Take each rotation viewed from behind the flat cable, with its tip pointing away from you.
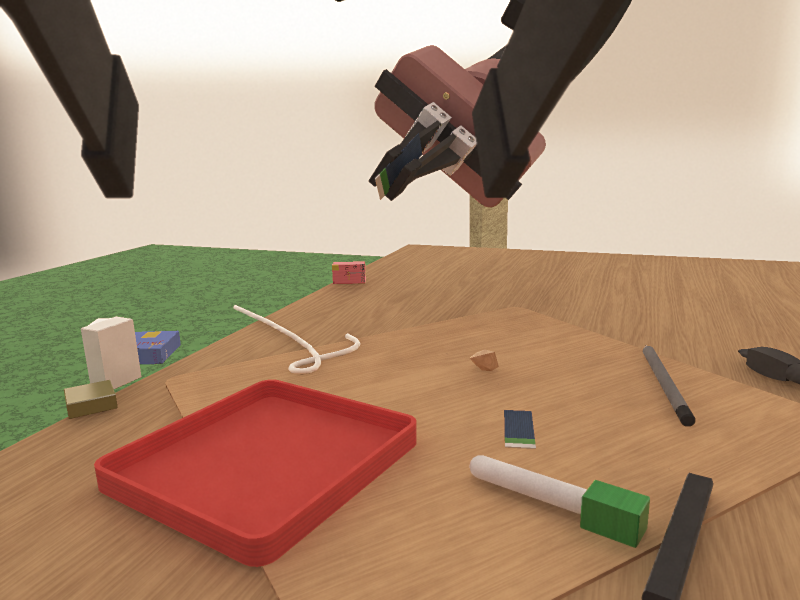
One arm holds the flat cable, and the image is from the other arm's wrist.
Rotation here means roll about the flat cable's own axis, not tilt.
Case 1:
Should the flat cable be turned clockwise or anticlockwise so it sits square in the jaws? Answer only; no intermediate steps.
anticlockwise
